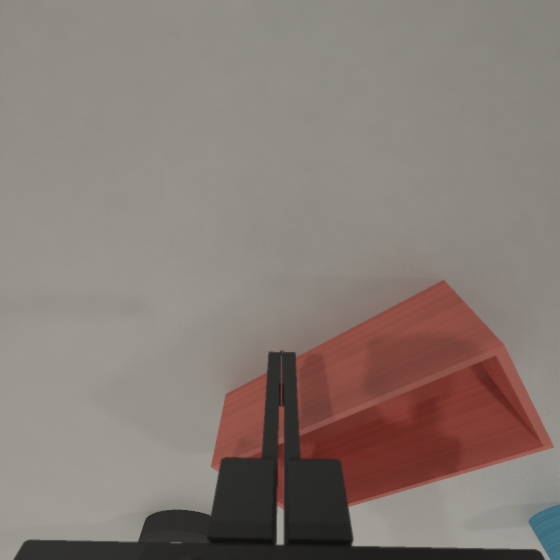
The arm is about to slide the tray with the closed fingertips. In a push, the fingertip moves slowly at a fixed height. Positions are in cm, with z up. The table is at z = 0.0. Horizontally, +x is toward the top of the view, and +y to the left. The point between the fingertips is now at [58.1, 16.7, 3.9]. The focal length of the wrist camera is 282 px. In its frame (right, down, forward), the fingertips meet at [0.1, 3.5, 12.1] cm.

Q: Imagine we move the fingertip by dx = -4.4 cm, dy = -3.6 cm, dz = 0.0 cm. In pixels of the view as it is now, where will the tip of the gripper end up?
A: [353, 423]

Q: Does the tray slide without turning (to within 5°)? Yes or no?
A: Yes
